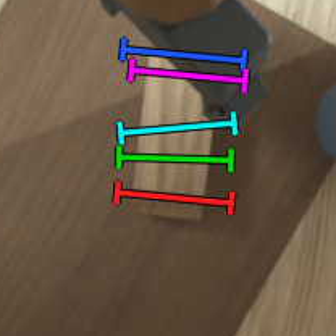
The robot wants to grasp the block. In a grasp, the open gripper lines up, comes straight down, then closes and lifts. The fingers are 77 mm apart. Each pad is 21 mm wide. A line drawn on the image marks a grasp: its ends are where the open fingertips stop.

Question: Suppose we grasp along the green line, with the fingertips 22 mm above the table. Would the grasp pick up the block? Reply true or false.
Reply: true
